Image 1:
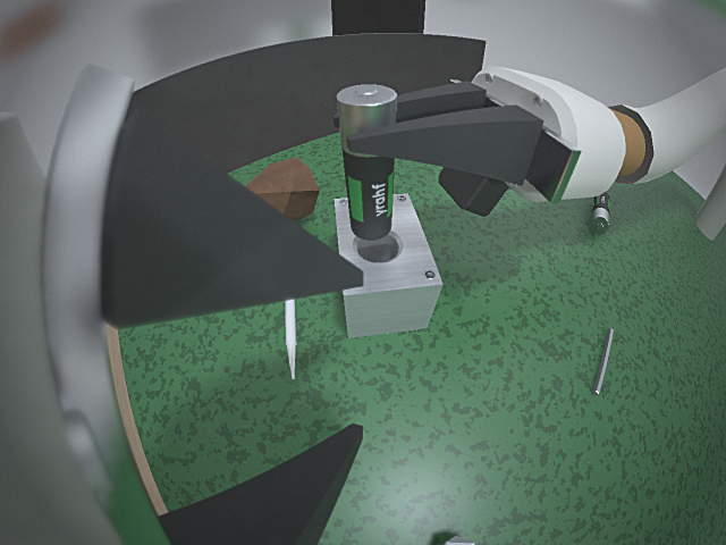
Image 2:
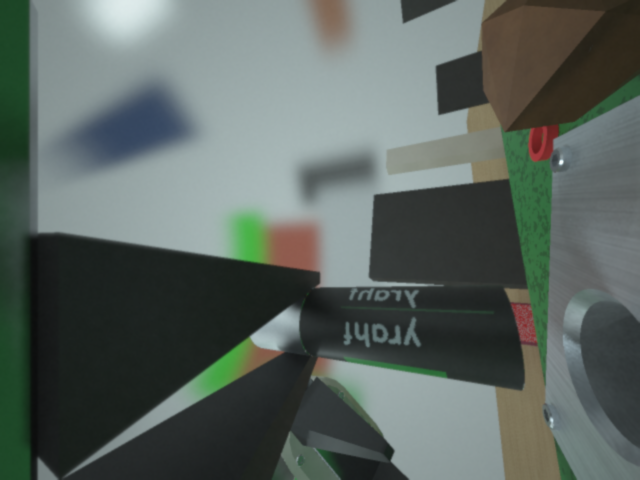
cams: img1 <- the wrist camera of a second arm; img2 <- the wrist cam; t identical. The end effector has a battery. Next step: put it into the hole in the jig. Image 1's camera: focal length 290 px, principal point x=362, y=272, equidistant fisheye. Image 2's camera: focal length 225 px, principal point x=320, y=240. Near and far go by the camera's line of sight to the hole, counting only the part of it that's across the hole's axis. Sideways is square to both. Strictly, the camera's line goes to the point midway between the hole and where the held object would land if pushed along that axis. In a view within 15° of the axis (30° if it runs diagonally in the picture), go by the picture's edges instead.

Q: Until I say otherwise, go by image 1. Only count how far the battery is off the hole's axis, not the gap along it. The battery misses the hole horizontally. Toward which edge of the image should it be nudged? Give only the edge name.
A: right

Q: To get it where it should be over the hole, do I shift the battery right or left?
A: right

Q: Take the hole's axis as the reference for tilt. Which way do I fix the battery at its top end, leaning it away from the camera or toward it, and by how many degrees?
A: Away from the camera, 6°

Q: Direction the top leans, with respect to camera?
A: Toward the camera.

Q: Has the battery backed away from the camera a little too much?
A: Yes

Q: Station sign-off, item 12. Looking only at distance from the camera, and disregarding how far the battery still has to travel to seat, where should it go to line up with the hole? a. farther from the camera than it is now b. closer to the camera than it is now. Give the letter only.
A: b

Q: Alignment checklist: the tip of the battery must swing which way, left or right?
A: left

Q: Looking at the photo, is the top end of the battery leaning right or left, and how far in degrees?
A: Left, 2°
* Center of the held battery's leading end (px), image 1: x=371, y=225
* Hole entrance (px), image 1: x=377, y=244
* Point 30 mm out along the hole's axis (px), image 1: x=379, y=199
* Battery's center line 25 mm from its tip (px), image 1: x=369, y=187
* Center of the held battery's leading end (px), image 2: x=510, y=334
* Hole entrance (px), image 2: x=602, y=365
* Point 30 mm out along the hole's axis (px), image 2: x=420, y=338
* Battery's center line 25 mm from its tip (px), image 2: x=392, y=325
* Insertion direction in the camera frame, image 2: [0.90, -0.03, -0.44]
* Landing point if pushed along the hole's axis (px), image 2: x=590, y=343
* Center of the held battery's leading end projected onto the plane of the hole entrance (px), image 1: x=370, y=242

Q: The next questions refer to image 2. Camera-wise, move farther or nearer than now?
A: Nearer

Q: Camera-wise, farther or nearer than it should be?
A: Farther
